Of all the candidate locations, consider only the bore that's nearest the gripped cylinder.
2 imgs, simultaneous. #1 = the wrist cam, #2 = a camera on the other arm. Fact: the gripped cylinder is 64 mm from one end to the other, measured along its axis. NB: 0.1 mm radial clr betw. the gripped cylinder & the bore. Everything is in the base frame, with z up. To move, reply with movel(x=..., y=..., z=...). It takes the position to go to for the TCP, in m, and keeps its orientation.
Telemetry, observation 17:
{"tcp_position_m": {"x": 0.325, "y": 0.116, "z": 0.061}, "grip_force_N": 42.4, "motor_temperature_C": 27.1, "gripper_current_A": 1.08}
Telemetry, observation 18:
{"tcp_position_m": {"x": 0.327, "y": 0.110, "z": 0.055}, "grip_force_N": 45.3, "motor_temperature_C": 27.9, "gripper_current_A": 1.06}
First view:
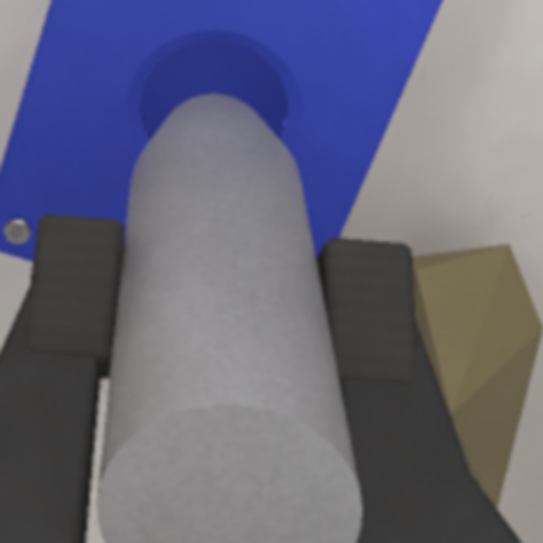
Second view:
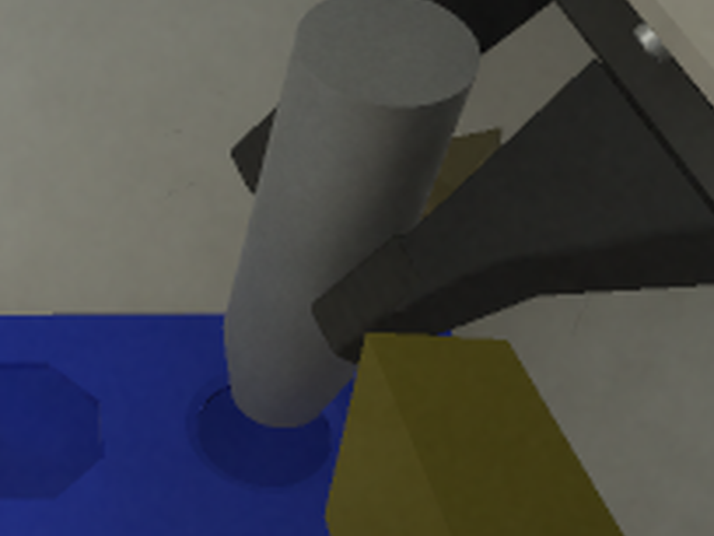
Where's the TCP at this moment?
{"x": 0.327, "y": 0.110, "z": 0.055}

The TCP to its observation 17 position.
movel(x=0.325, y=0.116, z=0.061)

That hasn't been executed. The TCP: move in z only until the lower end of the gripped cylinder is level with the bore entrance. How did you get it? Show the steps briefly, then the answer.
Now at {"x": 0.327, "y": 0.110, "z": 0.055}
Move by {"x": 0.000, "y": 0.000, "z": -0.010}
x: 0.327 + 0.000 = 0.327
y: 0.110 + 0.000 = 0.110
z: 0.055 - 0.010 = 0.045
Answer: movel(x=0.327, y=0.110, z=0.045)

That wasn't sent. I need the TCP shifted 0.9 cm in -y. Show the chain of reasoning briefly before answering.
Now at {"x": 0.327, "y": 0.110, "z": 0.055}
Move by {"x": 0.000, "y": -0.009, "z": 0.000}
x: 0.327 + 0.000 = 0.327
y: 0.110 - 0.009 = 0.101
z: 0.055 + 0.000 = 0.055
Answer: movel(x=0.327, y=0.101, z=0.055)
